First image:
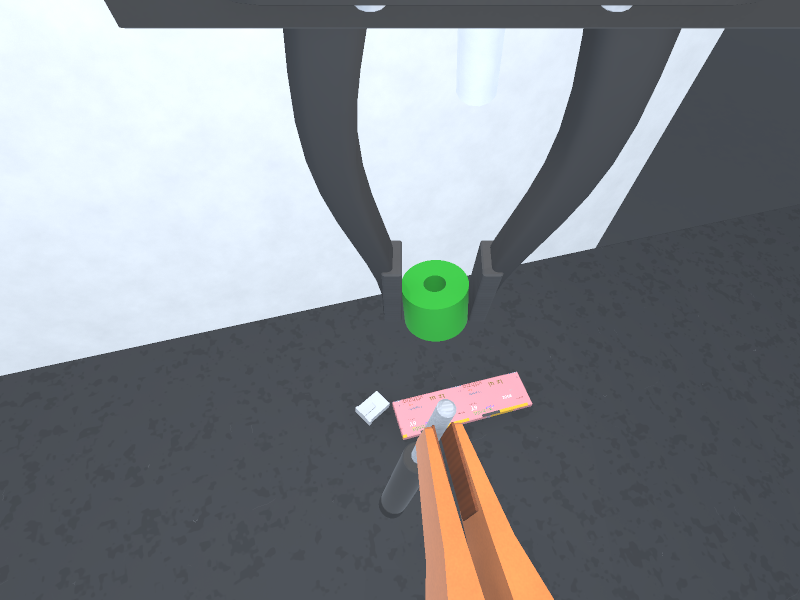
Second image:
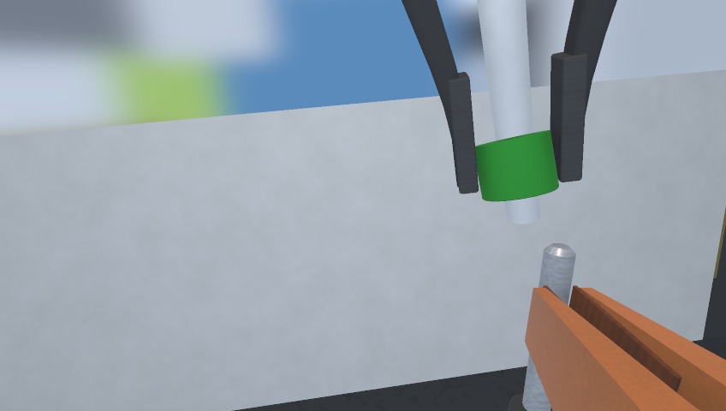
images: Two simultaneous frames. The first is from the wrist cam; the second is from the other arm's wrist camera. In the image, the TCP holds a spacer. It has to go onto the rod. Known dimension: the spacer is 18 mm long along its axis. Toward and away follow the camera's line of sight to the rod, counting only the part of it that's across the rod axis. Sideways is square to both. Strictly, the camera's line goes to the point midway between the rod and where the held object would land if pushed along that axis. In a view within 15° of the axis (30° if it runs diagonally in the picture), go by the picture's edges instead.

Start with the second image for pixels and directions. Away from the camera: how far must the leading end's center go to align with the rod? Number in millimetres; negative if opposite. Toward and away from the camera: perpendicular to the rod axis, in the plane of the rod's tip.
-31.6
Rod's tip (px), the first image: [447, 406]
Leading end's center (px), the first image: [435, 316]
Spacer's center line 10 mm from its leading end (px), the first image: [435, 299]
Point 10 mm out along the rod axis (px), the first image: [455, 393]
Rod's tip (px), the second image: [560, 245]
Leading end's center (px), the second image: [519, 192]
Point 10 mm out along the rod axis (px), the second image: [566, 207]
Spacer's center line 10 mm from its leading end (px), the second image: [514, 163]
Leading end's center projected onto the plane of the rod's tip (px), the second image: [517, 210]
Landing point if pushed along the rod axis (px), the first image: [432, 325]
